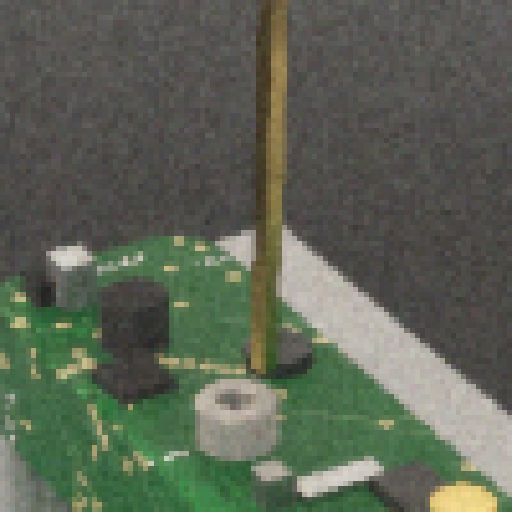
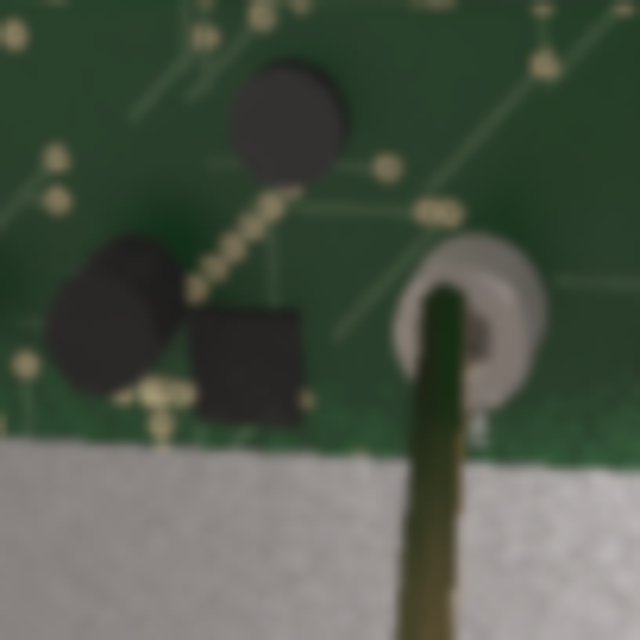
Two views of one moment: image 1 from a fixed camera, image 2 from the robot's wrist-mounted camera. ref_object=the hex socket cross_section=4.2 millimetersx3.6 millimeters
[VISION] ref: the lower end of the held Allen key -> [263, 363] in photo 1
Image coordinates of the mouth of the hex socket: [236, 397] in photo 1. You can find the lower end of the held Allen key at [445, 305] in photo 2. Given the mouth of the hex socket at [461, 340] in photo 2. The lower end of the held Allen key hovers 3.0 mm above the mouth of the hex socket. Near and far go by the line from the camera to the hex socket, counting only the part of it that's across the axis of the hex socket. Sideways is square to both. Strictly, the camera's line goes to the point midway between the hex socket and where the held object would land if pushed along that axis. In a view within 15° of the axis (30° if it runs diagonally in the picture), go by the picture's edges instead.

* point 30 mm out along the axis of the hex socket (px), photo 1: [229, 139]
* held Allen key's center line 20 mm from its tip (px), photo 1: [267, 216]
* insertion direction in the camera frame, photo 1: [0.07, 0.85, 0.52]
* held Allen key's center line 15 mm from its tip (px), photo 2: [437, 449]
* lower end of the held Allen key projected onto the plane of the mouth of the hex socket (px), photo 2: [456, 283]
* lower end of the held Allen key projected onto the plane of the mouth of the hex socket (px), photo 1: [264, 388]
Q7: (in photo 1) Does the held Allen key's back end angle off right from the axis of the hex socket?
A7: yes
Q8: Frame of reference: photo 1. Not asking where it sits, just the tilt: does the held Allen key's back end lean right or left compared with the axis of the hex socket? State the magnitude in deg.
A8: 2 deg right
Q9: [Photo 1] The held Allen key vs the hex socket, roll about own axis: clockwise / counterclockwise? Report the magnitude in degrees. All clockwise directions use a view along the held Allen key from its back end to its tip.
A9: Unclear from this view: somewhere between 22 deg clockwise and 6 deg counterclockwise. I'd look again from closer, or from another side.
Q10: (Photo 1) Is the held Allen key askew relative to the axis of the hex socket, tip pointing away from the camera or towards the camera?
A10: away
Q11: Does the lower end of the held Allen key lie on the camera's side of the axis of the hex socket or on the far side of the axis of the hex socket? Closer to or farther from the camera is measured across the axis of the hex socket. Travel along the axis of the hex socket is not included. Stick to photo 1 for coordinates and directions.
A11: far side
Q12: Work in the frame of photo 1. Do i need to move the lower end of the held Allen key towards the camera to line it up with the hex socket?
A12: yes
